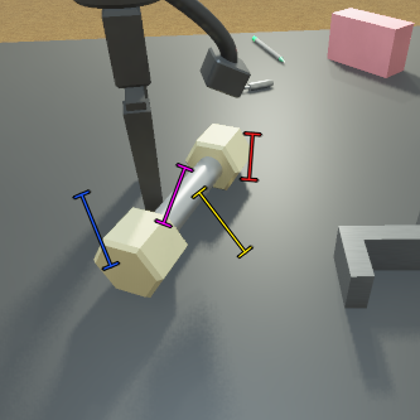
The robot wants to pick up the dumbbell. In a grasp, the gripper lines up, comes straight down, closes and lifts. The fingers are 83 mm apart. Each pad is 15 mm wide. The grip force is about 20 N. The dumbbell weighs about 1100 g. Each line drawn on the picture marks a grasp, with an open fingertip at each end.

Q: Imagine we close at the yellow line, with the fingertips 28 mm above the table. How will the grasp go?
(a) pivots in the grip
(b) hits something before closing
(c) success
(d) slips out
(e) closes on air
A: b
